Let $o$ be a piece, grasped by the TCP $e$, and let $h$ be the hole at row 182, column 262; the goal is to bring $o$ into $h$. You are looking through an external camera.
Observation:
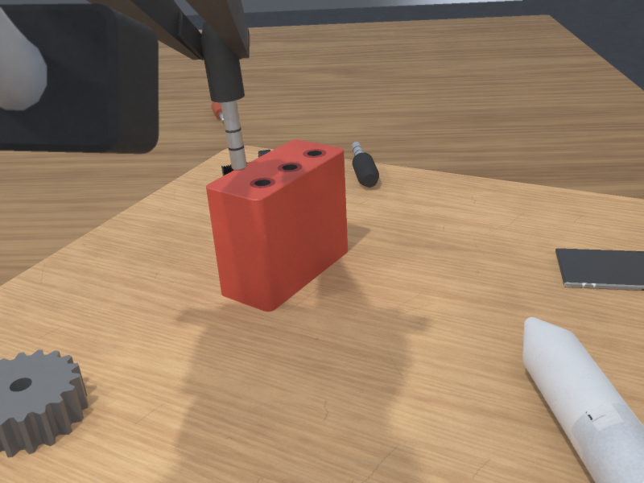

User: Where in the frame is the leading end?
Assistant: (239,168)
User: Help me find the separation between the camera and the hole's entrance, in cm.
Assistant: 29.3 cm
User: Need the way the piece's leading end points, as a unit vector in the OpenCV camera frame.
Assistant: [0.10, 0.88, 0.47]
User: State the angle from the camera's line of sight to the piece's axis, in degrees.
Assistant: 69
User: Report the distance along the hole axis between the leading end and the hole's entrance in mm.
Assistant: 8.9 mm
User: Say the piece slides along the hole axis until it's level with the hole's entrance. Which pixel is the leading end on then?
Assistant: (242,188)
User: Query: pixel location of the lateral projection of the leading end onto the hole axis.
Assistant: (260,163)
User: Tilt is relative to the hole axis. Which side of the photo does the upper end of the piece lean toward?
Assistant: The left.
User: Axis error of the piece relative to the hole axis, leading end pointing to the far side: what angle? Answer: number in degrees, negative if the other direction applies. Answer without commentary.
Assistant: -1
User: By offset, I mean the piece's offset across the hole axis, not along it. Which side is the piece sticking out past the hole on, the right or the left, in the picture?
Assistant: left
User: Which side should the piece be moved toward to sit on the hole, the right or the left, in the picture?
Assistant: right
